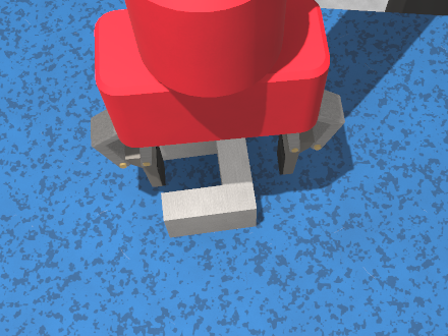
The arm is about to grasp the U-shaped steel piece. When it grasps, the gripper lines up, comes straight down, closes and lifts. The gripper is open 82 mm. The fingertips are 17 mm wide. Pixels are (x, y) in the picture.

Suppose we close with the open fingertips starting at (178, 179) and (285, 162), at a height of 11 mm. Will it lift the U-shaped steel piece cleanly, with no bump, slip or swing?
Yes.
